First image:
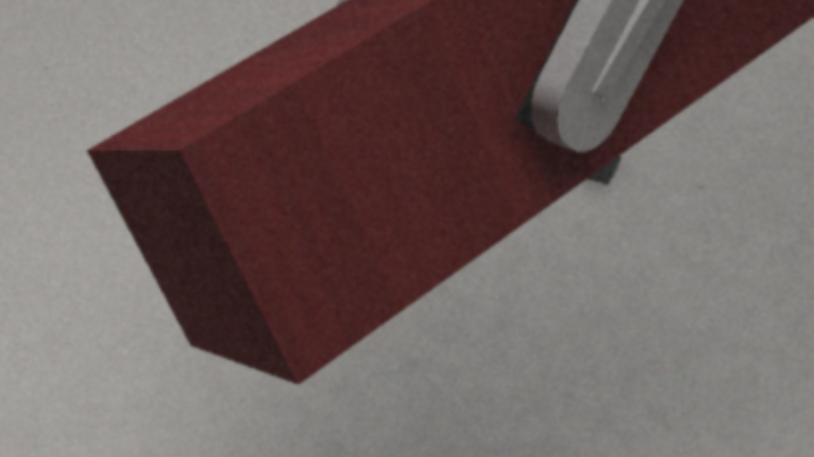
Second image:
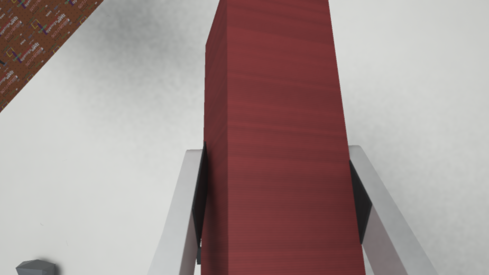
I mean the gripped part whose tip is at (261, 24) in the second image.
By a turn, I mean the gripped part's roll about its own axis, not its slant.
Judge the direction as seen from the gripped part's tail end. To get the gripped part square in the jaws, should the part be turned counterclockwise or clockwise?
Counterclockwise
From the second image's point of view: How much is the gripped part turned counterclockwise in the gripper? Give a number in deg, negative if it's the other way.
-18
